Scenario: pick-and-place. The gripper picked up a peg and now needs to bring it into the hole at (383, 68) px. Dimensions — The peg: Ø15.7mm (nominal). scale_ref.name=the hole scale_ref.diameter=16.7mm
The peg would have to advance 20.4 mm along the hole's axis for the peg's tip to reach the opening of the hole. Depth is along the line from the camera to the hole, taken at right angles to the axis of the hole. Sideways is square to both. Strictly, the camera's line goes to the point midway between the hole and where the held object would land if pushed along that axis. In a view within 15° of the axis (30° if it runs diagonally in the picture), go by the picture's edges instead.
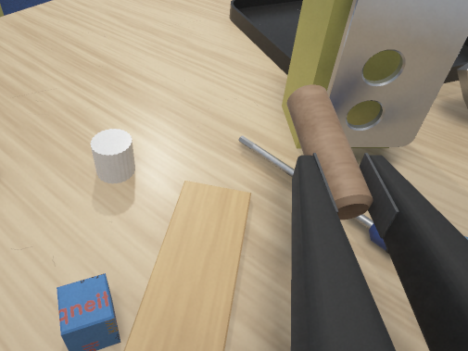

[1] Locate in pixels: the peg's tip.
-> (305, 95)
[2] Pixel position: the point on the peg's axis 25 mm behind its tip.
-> (324, 146)
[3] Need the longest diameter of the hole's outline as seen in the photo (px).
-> 43
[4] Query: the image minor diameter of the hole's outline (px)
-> 29
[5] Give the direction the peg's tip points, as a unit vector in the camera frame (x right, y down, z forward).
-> [-0.09, -0.81, 0.59]
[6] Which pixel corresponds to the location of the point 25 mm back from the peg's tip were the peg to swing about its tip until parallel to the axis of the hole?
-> (323, 135)
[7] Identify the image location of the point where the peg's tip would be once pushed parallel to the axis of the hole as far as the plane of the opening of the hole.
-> (293, 69)
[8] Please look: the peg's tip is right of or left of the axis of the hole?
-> left
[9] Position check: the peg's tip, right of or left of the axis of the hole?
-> left
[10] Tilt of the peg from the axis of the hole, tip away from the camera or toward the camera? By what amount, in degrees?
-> 13.3° toward
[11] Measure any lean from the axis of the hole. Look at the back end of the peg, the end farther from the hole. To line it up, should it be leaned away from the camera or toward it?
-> Toward it
